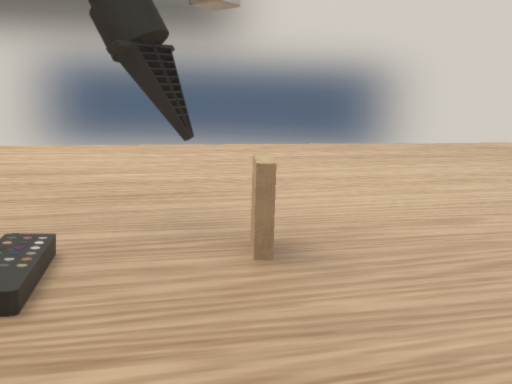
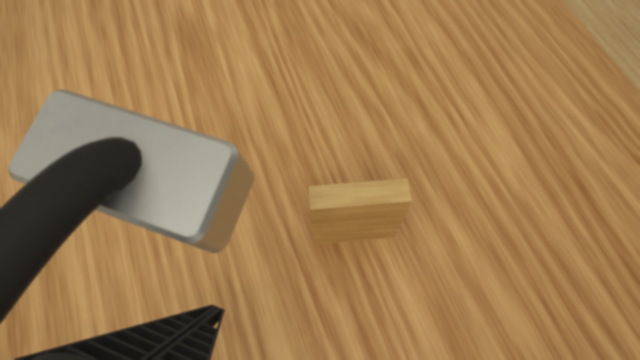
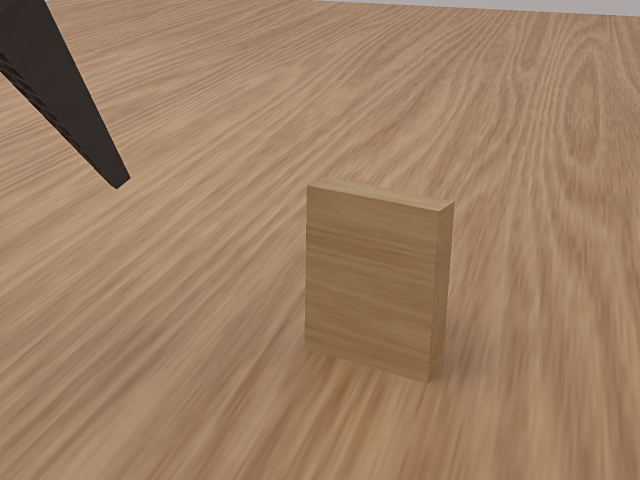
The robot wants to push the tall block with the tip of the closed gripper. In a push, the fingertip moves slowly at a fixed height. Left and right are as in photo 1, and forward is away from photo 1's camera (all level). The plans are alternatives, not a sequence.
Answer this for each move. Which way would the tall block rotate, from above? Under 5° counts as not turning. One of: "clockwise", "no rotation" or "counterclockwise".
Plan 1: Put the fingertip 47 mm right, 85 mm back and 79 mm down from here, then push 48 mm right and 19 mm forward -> clockwise
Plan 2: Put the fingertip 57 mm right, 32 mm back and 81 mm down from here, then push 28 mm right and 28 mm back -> clockwise
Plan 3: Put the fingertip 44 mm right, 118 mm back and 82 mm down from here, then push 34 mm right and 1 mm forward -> counterclockwise
